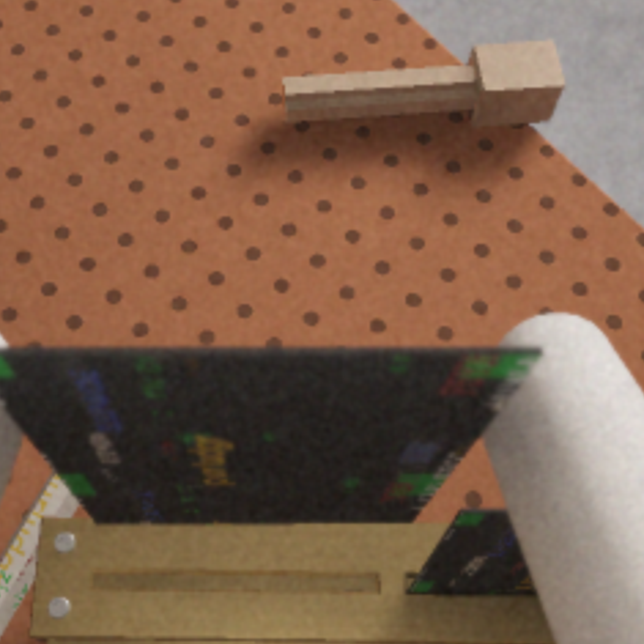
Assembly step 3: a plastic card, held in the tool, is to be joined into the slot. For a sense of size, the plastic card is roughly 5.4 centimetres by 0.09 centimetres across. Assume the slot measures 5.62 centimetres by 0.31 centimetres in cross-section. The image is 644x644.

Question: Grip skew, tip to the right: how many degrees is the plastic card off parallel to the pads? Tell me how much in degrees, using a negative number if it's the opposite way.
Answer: 0
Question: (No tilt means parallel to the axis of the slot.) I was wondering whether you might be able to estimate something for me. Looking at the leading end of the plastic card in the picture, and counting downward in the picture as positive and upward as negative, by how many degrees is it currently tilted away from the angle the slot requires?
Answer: -5°
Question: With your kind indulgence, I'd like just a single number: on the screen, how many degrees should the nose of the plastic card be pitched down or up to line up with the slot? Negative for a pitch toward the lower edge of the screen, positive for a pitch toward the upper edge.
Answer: -5°
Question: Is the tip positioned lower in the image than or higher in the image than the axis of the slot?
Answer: higher
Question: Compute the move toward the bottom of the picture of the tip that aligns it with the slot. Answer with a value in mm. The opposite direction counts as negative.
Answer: 3.5
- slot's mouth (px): (234, 581)
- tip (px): (253, 521)
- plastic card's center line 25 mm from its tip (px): (253, 490)
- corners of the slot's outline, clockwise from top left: (92, 571), (376, 575), (377, 590), (90, 587)
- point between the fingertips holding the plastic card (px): (252, 390)
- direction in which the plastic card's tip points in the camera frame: [0.00, 0.35, 0.94]
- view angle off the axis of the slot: 12 degrees
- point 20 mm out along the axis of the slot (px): (231, 557)
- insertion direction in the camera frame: [0.00, 0.43, 0.90]
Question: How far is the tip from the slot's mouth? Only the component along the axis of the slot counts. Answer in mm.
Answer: Unclear from nearly end-on: roughly 27 to 48 mm. A look from the side would help.
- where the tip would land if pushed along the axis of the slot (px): (253, 563)
